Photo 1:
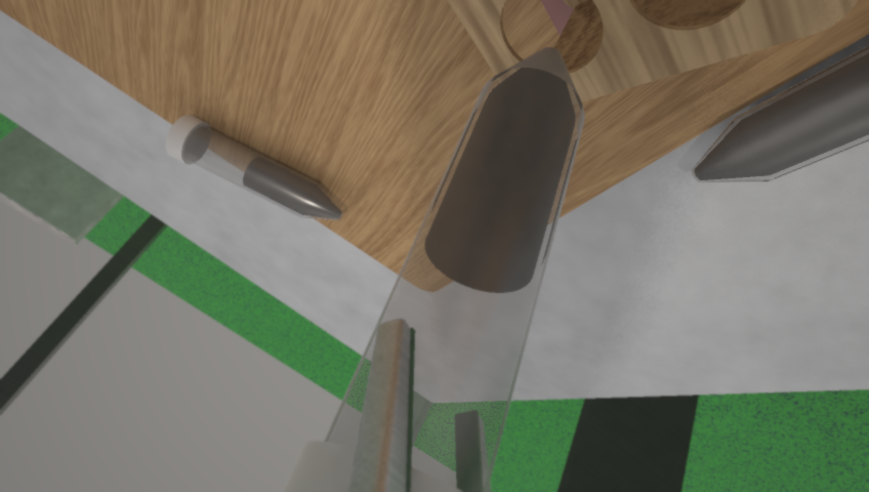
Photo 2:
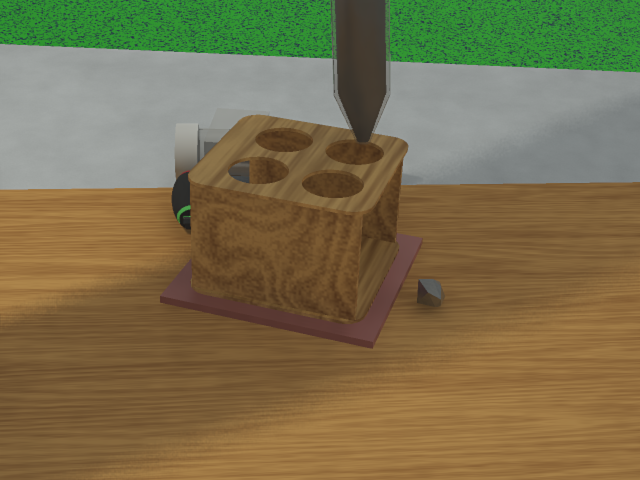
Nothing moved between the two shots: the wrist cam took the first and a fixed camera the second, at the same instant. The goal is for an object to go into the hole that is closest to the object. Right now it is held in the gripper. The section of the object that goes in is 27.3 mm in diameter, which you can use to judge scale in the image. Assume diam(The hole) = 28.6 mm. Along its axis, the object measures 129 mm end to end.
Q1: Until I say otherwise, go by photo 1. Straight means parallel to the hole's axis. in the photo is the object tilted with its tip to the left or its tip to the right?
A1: left
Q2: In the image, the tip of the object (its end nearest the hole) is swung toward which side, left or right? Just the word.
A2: left
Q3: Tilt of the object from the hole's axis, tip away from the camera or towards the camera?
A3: Away
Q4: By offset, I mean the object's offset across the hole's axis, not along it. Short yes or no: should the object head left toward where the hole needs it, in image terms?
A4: Yes
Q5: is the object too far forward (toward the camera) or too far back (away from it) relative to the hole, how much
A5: too far back, 5.6 mm
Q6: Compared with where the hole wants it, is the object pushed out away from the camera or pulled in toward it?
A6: Pushed out
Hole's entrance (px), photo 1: (549,29)
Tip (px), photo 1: (549,57)
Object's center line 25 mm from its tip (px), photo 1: (529,115)
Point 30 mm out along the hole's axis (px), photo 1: (512,99)
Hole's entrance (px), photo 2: (354,151)
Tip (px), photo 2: (363,141)
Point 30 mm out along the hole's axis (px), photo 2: (358,94)
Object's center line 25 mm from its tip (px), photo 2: (362,93)
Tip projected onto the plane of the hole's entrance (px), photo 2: (362,147)
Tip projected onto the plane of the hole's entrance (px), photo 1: (552,51)
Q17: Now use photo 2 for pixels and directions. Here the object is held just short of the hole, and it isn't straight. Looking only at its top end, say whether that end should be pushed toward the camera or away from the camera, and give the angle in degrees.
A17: Toward the camera, 3°
